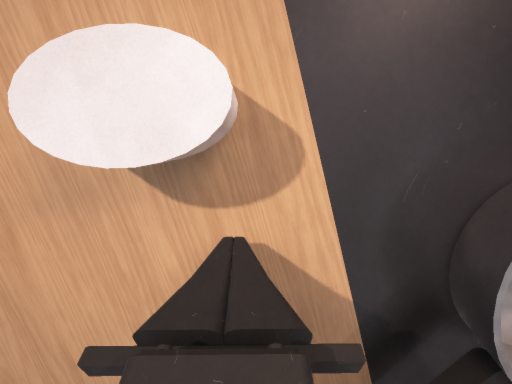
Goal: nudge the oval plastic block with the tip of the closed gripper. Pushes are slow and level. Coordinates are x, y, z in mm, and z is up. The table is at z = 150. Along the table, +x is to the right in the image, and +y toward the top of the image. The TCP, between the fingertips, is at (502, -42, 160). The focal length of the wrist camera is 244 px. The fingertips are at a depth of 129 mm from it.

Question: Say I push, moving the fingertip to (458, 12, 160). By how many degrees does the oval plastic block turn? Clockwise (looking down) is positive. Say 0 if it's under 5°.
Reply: 17
